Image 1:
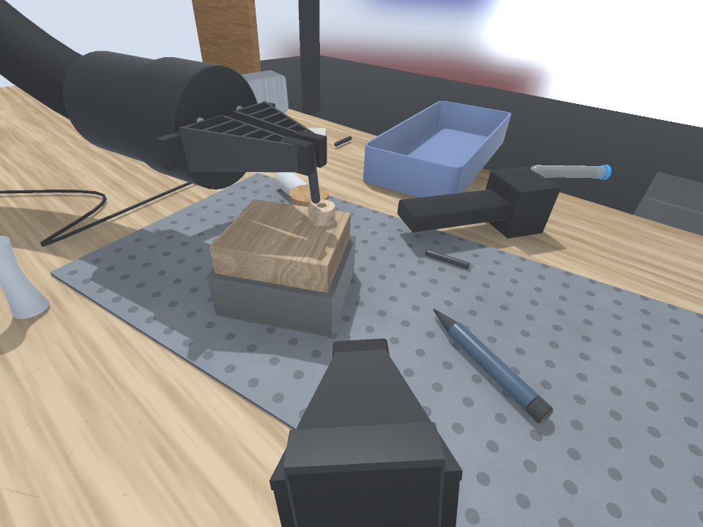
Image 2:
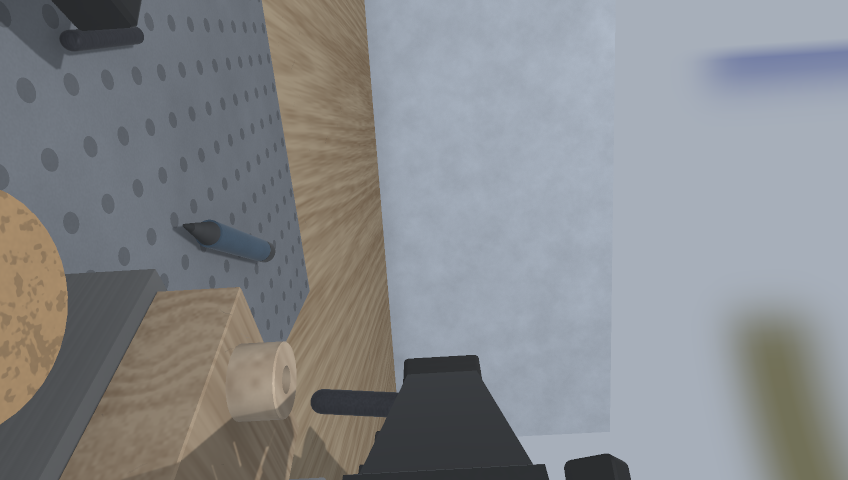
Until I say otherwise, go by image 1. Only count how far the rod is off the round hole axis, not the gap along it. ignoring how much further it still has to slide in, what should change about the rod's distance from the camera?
make it farther
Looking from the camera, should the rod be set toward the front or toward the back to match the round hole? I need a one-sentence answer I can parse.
It should be set toward the back.
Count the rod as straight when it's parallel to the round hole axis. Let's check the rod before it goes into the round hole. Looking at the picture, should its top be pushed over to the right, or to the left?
Right
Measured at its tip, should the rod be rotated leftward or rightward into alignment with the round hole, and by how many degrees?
Leftward, 5.8°
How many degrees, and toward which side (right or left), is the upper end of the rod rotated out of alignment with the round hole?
5.8° to the left
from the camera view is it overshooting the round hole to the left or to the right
to the left
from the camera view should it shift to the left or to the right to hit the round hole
to the right
